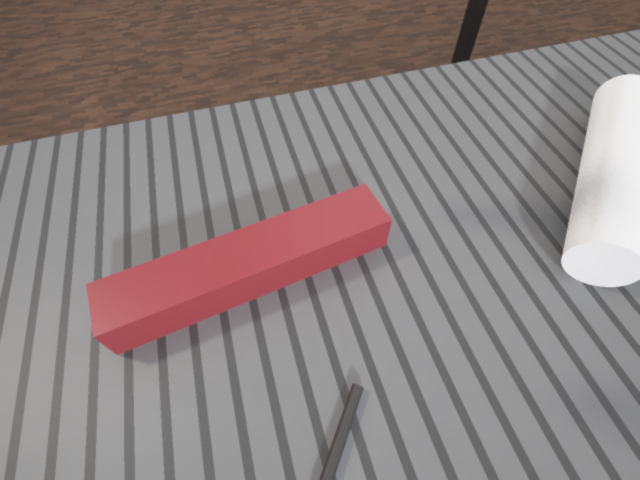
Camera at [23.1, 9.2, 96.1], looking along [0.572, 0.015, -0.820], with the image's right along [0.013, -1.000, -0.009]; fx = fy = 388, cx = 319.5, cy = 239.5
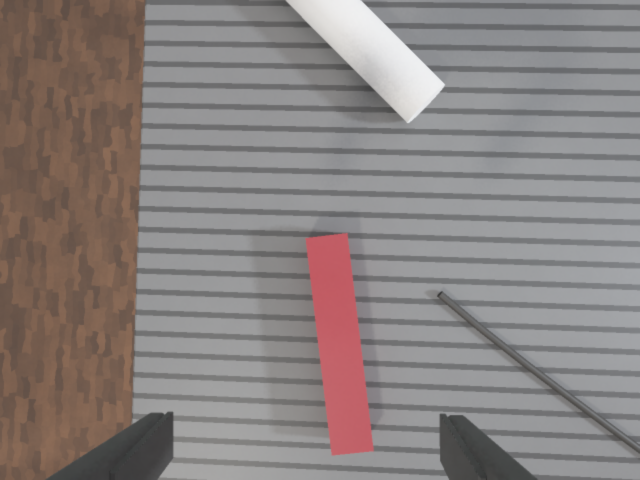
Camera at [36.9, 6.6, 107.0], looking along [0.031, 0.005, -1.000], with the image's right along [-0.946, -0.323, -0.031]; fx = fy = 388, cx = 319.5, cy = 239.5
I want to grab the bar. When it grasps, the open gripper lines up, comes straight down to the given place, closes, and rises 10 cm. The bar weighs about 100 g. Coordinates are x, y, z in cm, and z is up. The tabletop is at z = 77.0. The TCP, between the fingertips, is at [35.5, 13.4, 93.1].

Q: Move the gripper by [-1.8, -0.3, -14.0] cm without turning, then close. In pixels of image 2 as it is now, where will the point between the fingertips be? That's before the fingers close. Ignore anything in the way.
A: [343, 342]

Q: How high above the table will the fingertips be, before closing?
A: 2.1 cm

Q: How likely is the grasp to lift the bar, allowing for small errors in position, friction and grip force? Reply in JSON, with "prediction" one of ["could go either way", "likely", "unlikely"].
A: {"prediction": "likely"}
